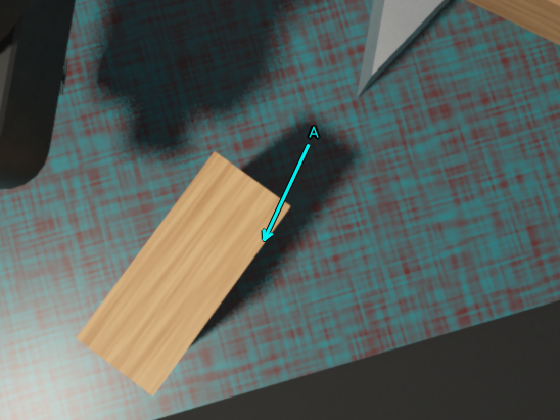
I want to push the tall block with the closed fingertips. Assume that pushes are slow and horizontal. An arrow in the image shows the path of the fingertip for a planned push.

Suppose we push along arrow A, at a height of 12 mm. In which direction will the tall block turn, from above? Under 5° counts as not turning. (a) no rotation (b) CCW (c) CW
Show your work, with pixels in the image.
The push goes from (308, 145) to (264, 239).
In the image, it goes mostly down.
The center of mass is at (197, 267). Projected to the push's height, it's at (203, 265).
The push's line passes right of the center of mass.
Pushing down, right of the center of mass, turns it clockwise.
Answer: c
